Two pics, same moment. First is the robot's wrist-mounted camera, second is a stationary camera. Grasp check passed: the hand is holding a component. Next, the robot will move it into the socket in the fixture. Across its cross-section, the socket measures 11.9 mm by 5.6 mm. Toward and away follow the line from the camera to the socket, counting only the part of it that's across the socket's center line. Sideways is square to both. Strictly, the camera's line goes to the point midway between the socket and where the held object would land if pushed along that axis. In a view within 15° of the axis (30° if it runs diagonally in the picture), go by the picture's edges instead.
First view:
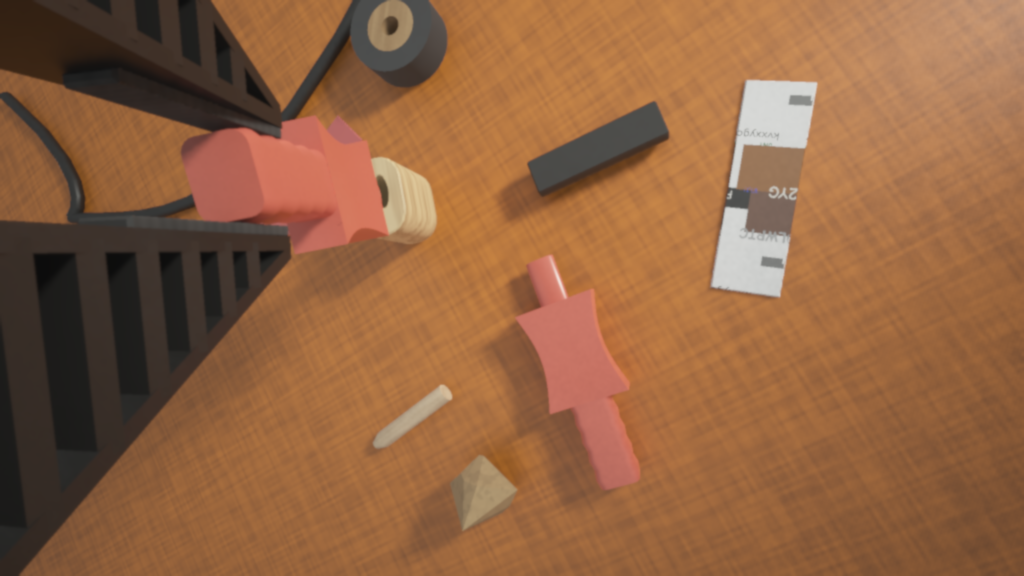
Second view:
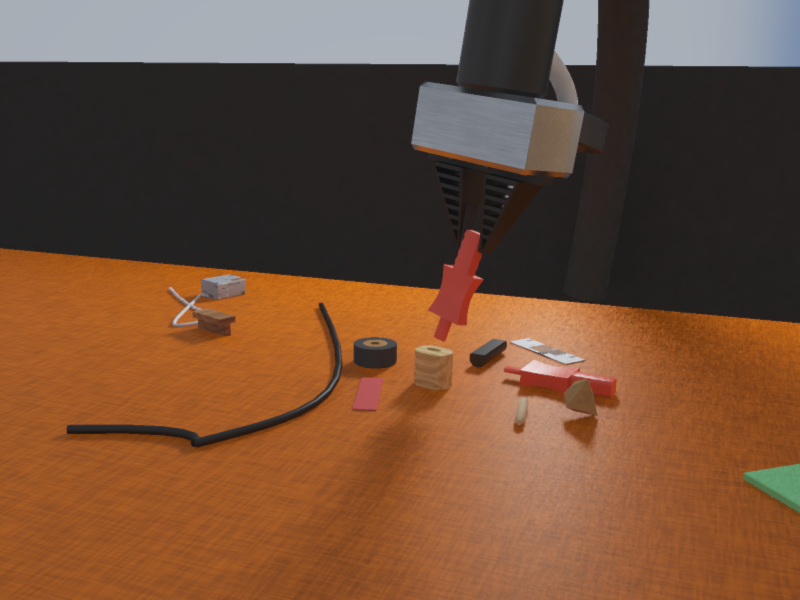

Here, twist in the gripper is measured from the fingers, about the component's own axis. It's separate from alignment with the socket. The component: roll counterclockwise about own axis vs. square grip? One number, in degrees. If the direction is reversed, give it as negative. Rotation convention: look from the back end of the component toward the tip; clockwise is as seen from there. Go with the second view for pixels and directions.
+9
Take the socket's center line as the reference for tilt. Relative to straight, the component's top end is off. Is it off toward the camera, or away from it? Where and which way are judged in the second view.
away
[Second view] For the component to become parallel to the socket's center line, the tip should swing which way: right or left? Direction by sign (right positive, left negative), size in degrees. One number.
+18
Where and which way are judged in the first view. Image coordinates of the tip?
(374, 194)
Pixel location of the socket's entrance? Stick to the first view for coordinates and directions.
(380, 191)
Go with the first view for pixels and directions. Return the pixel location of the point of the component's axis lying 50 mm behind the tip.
(309, 187)
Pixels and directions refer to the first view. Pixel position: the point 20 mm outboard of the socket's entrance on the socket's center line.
(345, 178)
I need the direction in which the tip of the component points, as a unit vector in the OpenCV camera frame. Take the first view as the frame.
[0.00, -0.17, 0.99]
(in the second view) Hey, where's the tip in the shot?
(439, 339)
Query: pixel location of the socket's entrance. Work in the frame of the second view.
(433, 349)
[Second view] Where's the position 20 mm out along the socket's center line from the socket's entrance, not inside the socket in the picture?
(434, 323)
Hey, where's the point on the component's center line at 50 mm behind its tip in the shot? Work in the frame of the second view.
(462, 275)
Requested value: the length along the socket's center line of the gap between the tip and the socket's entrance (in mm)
8 mm
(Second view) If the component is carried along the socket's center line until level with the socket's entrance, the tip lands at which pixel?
(438, 349)
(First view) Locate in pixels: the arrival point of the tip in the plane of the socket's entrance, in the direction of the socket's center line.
(387, 199)
